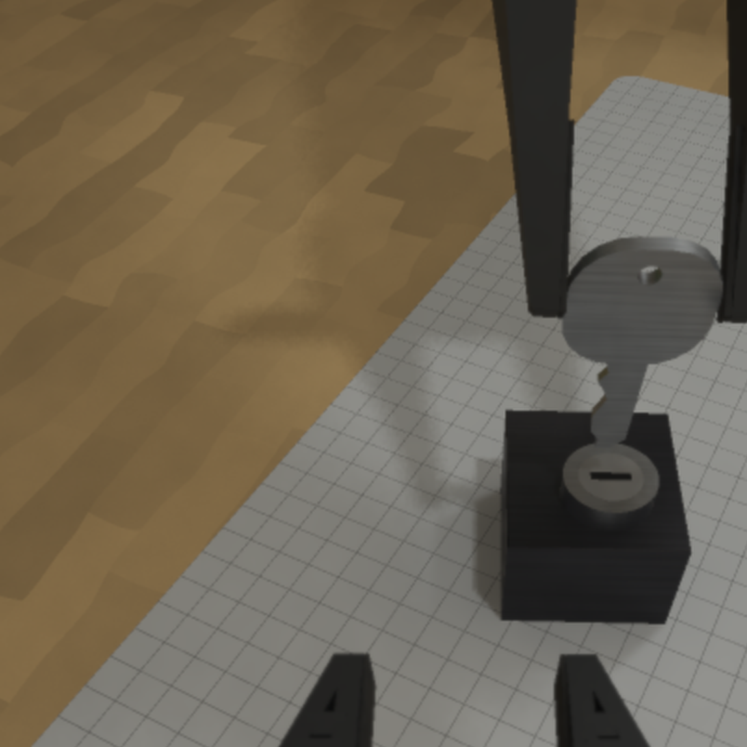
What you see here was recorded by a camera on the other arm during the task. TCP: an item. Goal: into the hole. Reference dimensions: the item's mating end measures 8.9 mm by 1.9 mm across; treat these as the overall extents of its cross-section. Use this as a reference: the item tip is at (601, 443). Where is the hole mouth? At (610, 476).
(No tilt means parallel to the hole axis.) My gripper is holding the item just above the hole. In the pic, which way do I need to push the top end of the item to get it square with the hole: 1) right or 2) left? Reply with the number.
2

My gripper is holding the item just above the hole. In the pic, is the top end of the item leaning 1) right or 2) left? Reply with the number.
1

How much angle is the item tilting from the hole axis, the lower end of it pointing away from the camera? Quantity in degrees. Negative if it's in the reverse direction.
+8.7

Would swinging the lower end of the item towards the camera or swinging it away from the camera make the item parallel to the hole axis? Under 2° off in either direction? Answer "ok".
Towards

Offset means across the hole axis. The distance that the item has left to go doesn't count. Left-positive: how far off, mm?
3.5 mm

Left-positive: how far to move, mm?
-3.5 mm

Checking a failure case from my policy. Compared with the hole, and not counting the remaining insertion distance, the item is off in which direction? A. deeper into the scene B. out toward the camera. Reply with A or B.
B

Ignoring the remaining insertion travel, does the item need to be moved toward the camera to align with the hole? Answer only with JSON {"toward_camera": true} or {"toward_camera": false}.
{"toward_camera": false}
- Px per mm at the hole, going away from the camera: 3.2
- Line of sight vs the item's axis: 37.9°
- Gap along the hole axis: 10.6 mm
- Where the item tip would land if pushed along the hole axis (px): (595, 477)
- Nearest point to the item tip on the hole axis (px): (618, 442)
